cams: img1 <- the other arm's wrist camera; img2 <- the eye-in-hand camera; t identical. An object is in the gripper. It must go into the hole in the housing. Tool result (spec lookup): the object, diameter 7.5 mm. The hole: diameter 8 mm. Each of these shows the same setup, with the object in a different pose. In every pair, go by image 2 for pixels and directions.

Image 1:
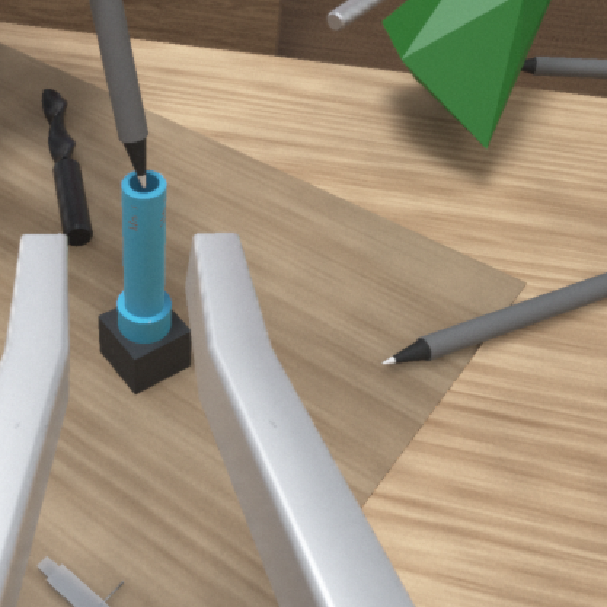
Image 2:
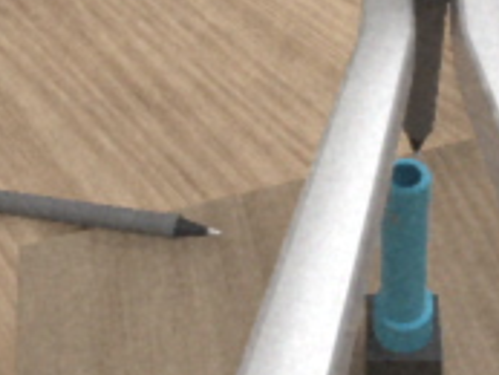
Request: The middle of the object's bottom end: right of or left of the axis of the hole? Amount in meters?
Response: Right, 0.0023 m
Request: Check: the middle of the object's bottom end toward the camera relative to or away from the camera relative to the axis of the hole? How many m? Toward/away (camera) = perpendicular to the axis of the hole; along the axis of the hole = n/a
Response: Away, 0.0039 m
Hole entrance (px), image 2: [405, 175]
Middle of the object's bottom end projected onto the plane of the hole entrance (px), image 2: [415, 163]
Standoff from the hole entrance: 0.0026 m

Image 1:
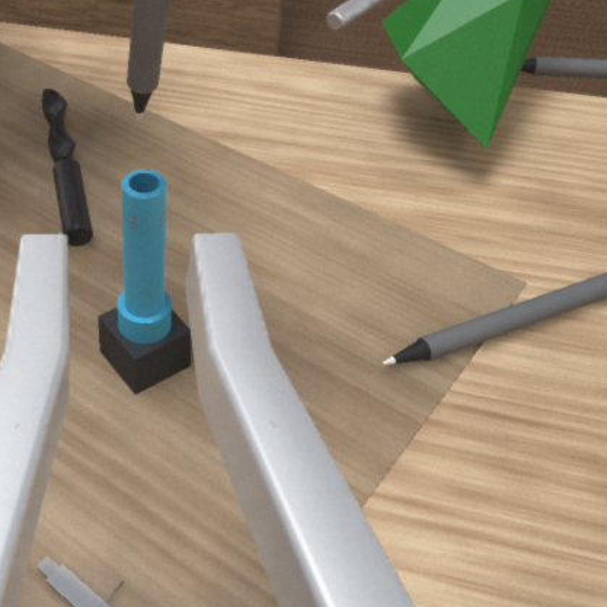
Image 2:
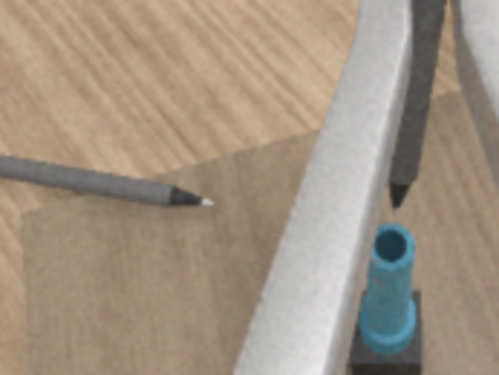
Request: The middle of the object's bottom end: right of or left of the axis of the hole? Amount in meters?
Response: Right, 0.0005 m
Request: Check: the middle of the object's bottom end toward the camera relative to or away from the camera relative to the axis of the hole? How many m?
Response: Toward, 0.0016 m
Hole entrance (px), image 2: [390, 245]
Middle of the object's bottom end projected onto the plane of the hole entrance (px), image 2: [392, 252]
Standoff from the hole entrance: 0.0195 m

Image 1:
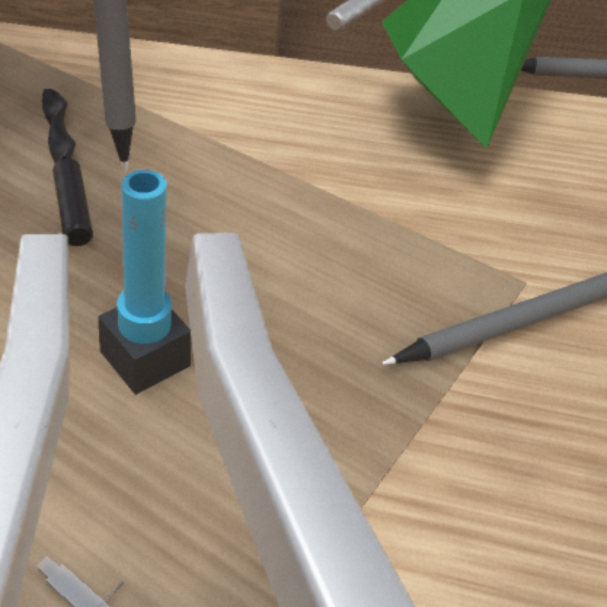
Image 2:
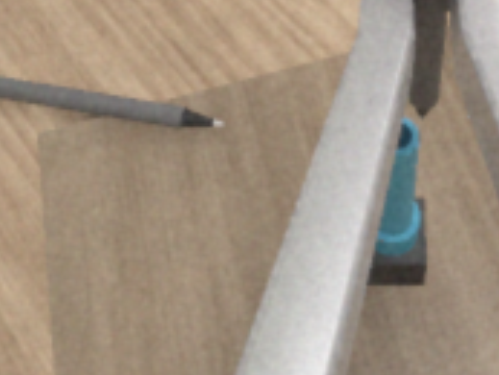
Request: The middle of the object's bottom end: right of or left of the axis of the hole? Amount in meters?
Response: Right, 0.0059 m
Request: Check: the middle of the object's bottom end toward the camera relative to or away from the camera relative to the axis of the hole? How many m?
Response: Away, 0.0010 m
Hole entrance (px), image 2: [396, 135]
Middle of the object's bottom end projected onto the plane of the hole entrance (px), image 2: [420, 133]
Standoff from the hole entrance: 0.0069 m

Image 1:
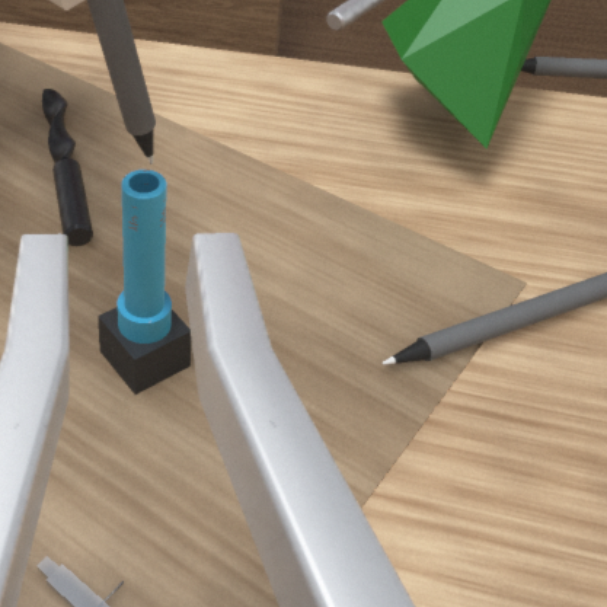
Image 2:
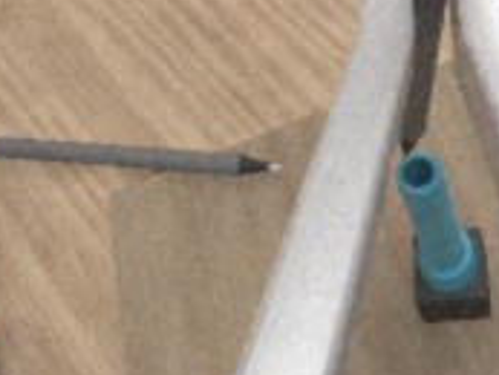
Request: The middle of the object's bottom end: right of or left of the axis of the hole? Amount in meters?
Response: Left, 0.0017 m
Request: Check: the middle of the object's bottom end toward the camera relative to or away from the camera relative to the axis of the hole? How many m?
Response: Away, 0.0012 m
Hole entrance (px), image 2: [417, 172]
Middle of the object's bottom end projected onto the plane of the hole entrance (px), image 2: [409, 170]
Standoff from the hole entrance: 0.0061 m

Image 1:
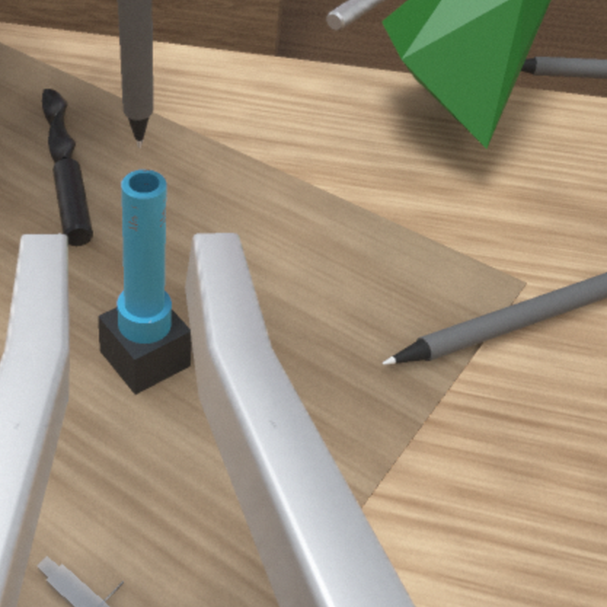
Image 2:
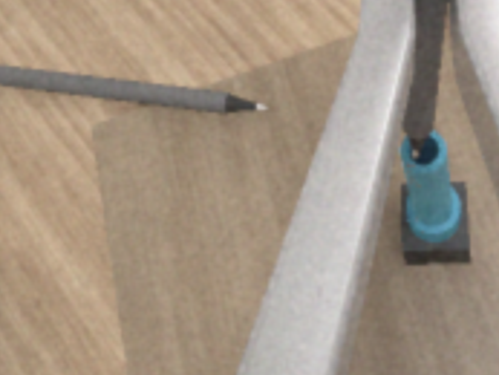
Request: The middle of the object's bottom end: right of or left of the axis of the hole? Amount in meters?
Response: Left, 0.0021 m
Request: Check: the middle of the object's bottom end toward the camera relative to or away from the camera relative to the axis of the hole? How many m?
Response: Toward, 0.0041 m
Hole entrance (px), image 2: [423, 149]
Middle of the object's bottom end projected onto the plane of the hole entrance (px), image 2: [417, 167]
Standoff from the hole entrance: 0.0082 m
